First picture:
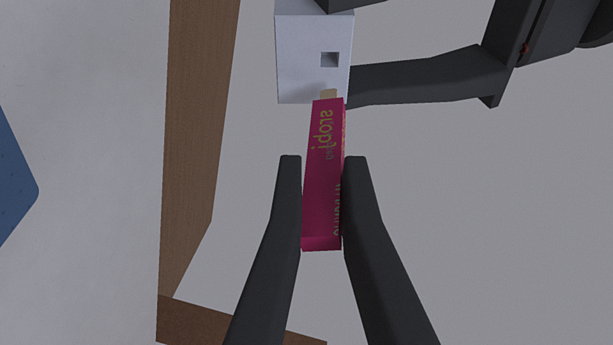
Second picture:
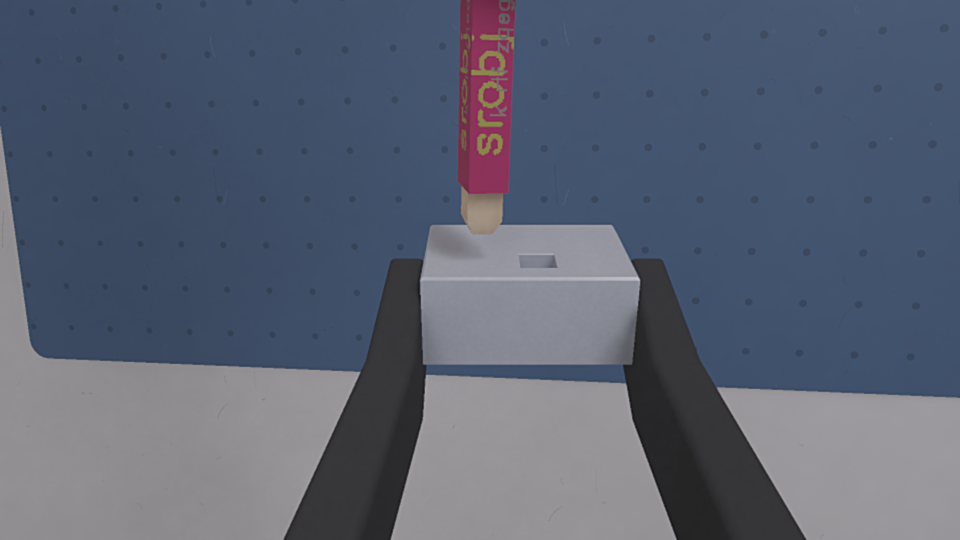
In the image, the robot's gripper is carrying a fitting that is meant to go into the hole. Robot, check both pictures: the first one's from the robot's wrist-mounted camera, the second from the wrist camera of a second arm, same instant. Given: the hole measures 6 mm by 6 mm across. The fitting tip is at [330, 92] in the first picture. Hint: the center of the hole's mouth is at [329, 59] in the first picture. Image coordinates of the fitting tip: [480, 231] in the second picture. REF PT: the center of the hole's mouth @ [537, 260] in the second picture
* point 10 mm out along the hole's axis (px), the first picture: [330, 77]
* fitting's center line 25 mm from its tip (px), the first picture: [326, 141]
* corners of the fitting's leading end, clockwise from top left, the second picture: [469, 229], [488, 229], [492, 234], [473, 234]
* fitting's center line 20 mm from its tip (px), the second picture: [484, 108]
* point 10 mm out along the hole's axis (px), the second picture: [539, 204]
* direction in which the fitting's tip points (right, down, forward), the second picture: [-0.02, 0.95, 0.31]
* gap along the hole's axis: 5.4 mm
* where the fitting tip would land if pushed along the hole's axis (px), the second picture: [480, 261]
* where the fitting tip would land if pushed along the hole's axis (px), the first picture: [329, 83]
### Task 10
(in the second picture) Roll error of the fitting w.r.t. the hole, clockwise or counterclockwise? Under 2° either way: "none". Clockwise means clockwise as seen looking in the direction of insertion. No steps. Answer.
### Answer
counterclockwise
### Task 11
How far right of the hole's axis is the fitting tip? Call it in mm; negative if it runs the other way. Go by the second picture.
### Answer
-9.5
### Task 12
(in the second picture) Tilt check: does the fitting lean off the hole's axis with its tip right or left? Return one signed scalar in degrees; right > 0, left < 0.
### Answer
-1
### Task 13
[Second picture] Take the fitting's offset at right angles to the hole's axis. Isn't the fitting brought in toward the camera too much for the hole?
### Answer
Yes
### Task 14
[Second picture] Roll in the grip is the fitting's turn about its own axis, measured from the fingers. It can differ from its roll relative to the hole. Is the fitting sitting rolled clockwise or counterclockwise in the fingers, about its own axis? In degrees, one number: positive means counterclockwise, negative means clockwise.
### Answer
13
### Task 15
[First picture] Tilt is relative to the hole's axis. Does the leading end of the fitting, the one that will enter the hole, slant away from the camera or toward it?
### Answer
away
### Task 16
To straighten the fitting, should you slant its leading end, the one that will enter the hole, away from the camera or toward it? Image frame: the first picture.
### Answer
toward
